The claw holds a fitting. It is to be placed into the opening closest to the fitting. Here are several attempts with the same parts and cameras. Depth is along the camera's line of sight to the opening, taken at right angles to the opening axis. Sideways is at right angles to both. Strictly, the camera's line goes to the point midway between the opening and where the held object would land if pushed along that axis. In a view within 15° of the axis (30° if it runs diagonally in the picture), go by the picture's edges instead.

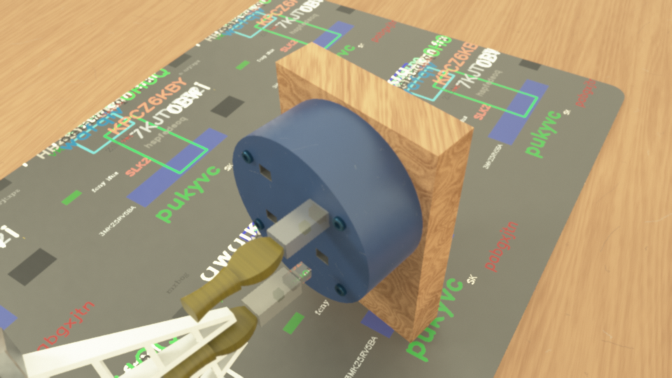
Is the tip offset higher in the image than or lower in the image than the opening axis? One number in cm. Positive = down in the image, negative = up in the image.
-0.02
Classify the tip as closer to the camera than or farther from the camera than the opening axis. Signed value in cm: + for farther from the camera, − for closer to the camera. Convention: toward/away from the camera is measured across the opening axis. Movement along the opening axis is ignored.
0.01

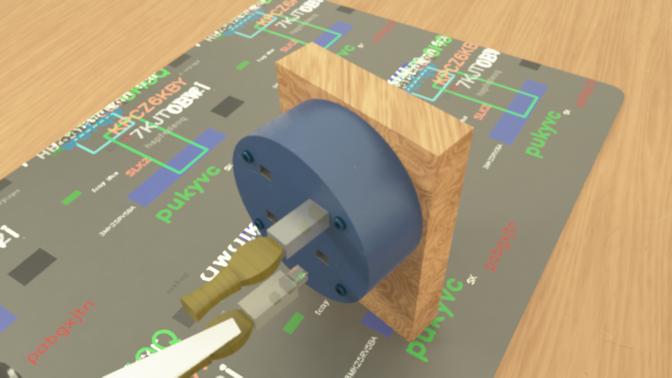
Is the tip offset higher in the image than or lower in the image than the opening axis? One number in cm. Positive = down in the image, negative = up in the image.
-0.01
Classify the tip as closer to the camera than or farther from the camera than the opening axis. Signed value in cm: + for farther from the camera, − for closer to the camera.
0.03

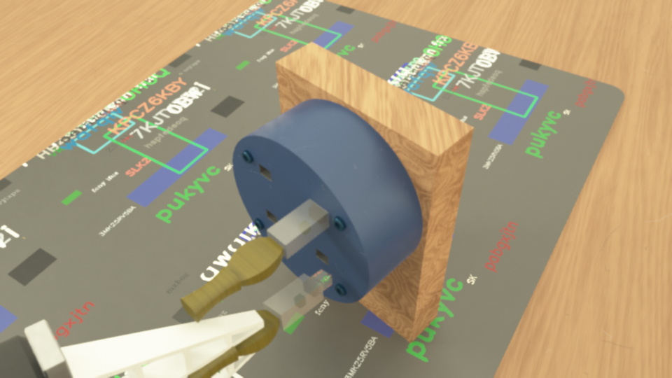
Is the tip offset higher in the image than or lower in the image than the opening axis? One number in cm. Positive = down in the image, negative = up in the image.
0.78
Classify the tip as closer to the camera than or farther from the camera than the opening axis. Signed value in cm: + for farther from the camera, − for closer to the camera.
-0.29

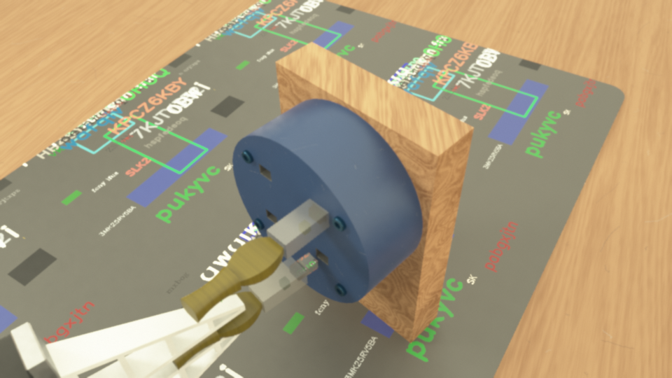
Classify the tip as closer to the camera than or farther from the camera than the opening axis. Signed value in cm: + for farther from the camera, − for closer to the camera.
0.46

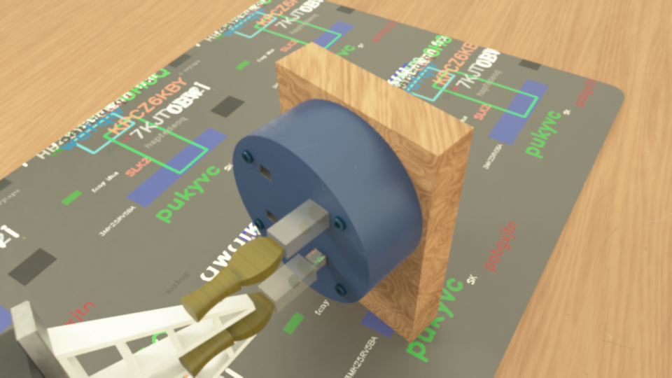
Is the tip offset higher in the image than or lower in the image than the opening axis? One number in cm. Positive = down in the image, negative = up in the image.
-0.08
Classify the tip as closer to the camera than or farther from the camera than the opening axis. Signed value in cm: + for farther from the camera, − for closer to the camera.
-0.15

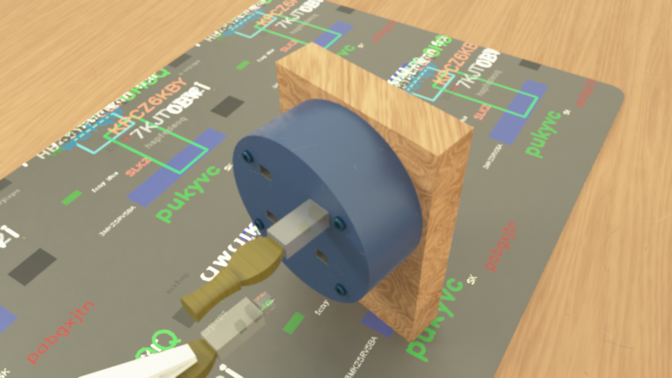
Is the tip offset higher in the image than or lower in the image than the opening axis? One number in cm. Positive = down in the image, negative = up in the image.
0.00
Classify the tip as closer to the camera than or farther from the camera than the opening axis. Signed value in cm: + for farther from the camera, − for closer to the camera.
0.00
